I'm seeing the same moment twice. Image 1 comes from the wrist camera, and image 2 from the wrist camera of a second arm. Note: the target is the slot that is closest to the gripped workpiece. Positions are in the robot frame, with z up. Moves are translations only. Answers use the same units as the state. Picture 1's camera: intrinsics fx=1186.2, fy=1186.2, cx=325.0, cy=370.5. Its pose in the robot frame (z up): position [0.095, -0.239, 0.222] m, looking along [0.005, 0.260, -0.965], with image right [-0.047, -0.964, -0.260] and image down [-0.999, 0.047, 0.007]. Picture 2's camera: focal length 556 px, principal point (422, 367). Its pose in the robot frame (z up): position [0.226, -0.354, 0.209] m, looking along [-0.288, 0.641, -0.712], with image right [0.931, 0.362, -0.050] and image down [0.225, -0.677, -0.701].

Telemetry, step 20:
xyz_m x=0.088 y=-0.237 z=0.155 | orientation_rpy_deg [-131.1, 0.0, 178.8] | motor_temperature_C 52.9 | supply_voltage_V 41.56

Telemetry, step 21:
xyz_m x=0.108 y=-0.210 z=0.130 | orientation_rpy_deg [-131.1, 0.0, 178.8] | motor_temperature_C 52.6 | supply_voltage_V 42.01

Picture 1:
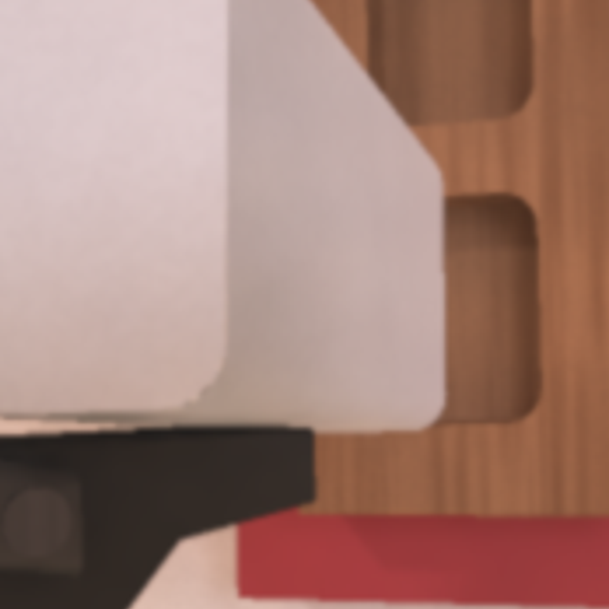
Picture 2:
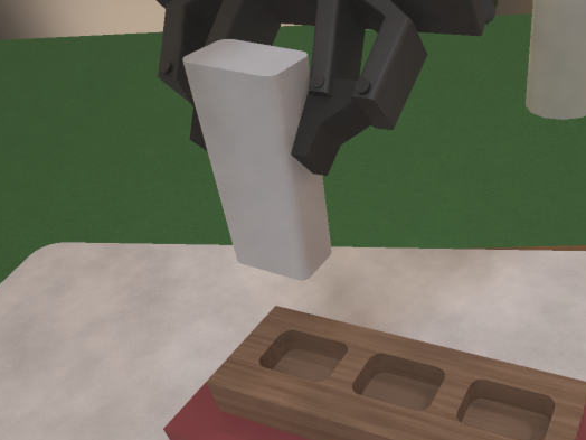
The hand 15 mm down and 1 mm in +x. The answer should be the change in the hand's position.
x=0.001 y=0.000 z=-0.015
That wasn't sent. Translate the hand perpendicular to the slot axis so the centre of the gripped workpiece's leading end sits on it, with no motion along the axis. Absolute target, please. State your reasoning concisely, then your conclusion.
Now at x=0.108 y=-0.210 z=0.130
Move by x=0.000 y=-0.005 z=0.000
x: 0.108 + 0.000 = 0.108
y: -0.210 - 0.005 = -0.215
z: 0.130 + 0.000 = 0.130
So: x=0.108 y=-0.215 z=0.130
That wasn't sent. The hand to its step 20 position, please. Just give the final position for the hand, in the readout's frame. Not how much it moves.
x=0.088 y=-0.237 z=0.155
